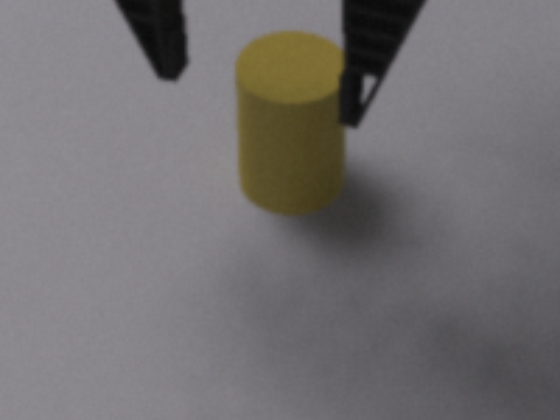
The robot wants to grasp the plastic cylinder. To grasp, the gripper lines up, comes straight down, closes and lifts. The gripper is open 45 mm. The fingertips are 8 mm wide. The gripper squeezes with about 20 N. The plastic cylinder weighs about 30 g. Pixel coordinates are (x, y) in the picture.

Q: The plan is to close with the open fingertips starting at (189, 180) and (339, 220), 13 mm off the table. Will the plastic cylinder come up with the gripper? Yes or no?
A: No
